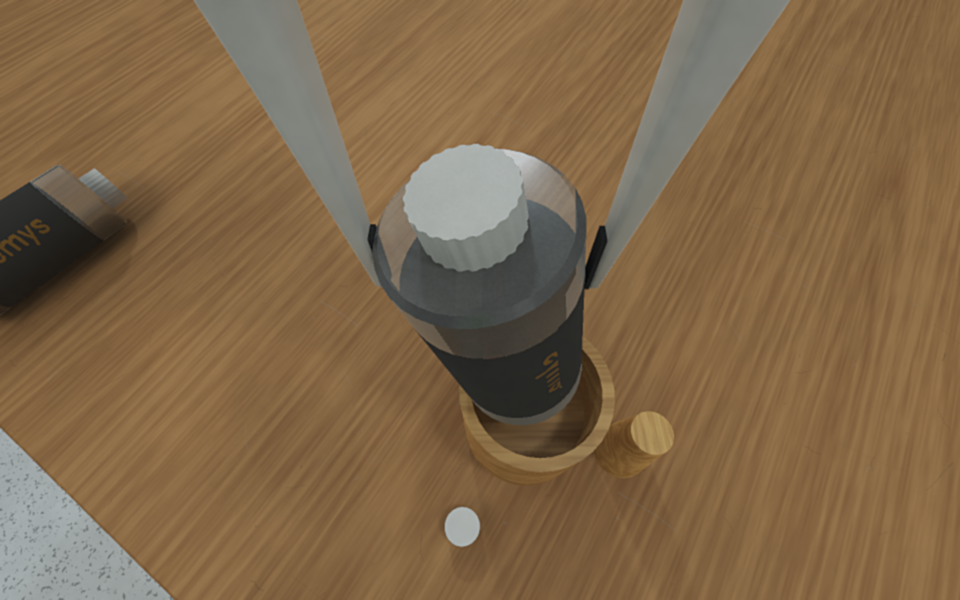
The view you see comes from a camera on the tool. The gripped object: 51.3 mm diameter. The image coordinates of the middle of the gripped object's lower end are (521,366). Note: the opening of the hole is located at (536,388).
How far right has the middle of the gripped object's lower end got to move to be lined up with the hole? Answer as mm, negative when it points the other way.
+9.2

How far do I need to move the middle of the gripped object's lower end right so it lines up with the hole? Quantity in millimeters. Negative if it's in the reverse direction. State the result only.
+9.2

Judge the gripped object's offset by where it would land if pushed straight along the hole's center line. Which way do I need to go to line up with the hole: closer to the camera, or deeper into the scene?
Closer to the camera.

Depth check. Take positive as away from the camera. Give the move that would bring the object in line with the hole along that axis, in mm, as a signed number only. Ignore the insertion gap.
-5.1

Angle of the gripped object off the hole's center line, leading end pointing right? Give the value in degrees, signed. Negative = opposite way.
+10

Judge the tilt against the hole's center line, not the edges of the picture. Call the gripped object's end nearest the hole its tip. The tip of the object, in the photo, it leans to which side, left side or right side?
right
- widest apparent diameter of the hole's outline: 134 px
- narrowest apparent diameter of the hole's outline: 126 px
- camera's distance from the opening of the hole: 19.9 cm
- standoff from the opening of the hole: 7.6 mm
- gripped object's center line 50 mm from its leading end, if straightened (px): (532,318)
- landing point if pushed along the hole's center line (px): (519,371)
